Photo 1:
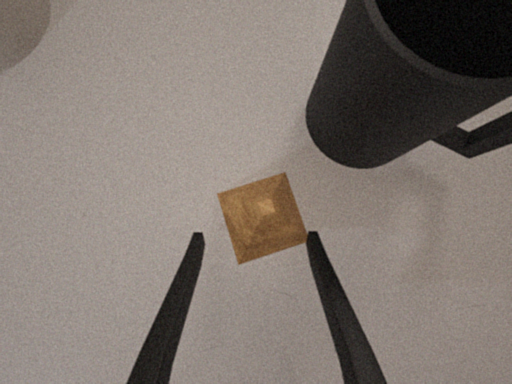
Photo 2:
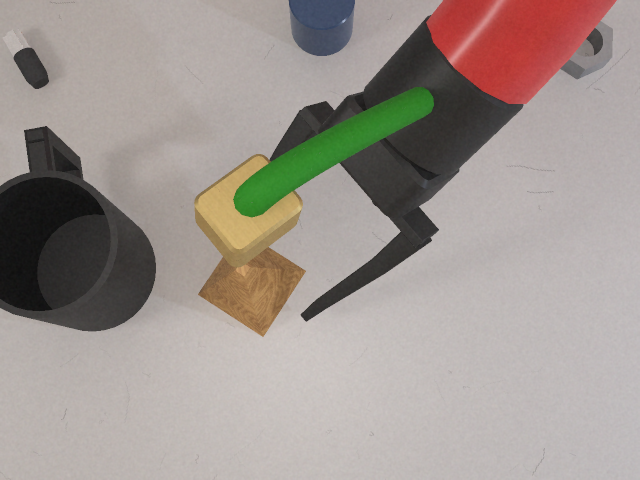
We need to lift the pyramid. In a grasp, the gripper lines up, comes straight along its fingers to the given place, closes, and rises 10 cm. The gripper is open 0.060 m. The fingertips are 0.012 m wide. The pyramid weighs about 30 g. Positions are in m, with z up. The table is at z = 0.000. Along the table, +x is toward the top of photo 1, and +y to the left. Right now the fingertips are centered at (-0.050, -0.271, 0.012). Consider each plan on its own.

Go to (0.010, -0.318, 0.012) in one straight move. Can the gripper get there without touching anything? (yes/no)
no

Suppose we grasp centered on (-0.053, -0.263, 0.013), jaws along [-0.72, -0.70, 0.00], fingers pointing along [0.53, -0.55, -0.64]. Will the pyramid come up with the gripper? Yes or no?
No

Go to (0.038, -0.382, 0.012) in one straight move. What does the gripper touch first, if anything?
The pyramid
